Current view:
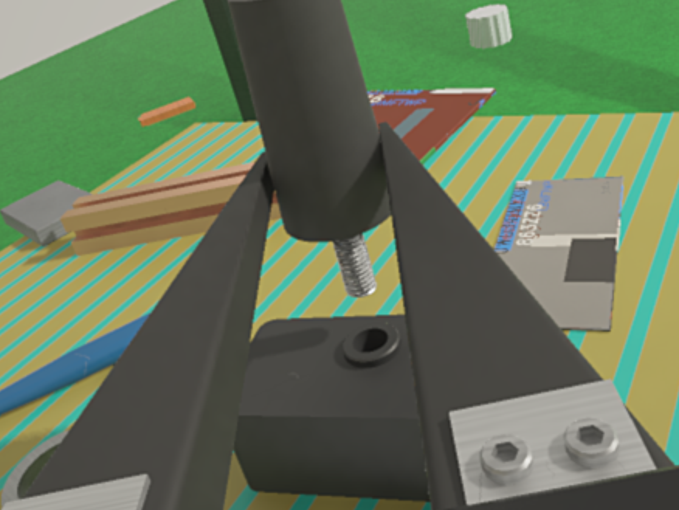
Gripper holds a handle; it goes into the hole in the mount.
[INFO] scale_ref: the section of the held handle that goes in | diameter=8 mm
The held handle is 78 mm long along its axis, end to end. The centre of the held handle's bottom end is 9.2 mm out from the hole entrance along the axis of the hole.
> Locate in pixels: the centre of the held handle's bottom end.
(361, 289)
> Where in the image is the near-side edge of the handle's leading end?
(363, 297)
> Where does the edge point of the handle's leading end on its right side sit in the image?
(376, 284)
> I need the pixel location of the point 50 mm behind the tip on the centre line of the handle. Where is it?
(312, 105)
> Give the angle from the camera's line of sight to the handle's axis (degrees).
57°
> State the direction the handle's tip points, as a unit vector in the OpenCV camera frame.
[0.23, 0.89, 0.38]
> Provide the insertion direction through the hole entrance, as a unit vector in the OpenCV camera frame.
[0.25, 0.89, 0.38]
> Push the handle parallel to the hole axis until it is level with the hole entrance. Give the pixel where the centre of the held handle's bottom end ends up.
(369, 318)
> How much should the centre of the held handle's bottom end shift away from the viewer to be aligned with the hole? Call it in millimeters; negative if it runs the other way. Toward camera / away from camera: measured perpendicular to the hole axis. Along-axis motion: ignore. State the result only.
-8.6
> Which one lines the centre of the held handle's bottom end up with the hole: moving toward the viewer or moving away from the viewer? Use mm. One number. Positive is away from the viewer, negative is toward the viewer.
-8.6
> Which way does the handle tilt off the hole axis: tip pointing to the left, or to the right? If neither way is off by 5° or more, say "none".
none
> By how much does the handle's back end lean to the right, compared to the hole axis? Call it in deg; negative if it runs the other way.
1
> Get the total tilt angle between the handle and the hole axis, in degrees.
1°
